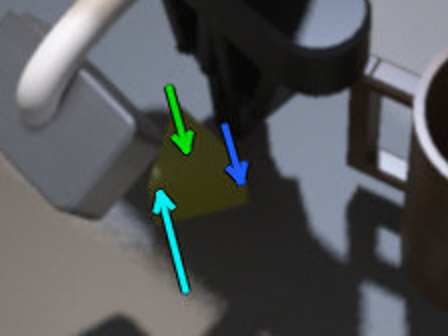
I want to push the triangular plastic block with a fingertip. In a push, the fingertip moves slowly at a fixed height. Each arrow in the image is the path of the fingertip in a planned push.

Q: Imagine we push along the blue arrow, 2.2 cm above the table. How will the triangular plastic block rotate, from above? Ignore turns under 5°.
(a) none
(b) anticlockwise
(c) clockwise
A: c
